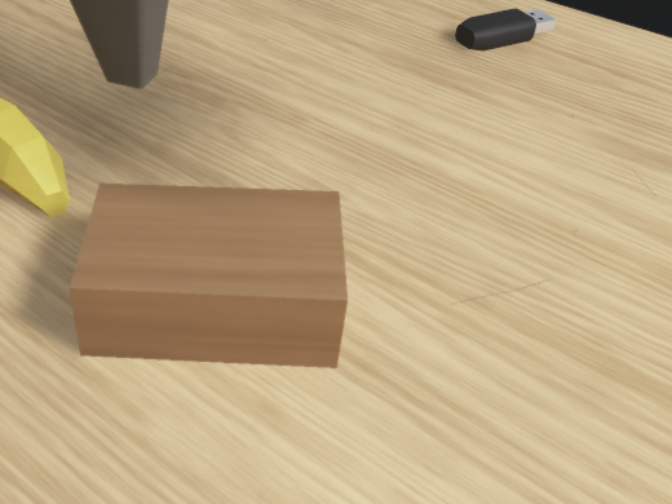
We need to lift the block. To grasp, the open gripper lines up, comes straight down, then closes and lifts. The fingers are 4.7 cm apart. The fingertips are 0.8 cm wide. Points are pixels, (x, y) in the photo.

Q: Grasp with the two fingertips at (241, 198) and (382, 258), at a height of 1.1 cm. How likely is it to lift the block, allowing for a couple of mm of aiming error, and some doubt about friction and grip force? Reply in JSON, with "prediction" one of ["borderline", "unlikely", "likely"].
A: {"prediction": "unlikely"}
